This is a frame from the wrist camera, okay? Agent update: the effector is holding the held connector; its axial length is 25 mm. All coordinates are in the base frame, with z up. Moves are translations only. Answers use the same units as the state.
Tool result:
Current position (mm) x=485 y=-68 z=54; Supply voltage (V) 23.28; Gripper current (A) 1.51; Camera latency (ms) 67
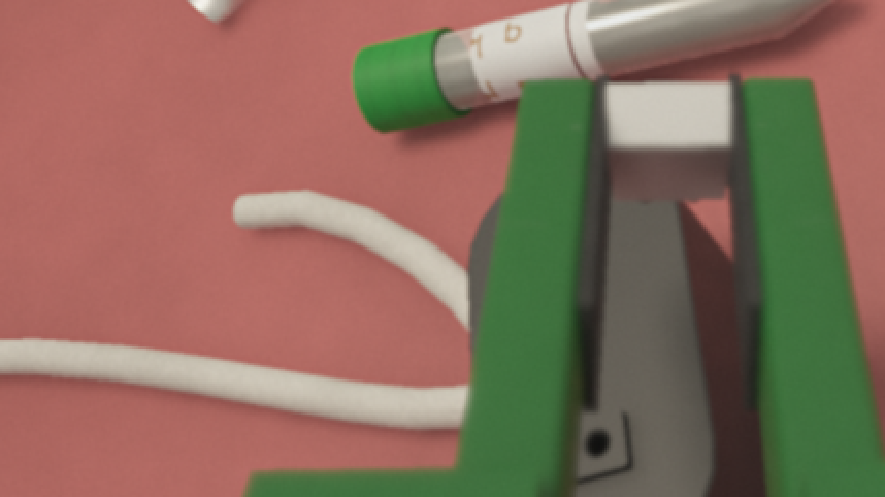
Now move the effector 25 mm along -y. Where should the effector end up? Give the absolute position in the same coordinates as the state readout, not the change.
x=485 y=-93 z=54
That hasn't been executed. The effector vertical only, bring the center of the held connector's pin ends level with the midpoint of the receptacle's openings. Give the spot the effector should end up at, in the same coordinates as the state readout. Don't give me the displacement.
x=485 y=-68 z=44
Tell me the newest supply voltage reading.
23.28 V
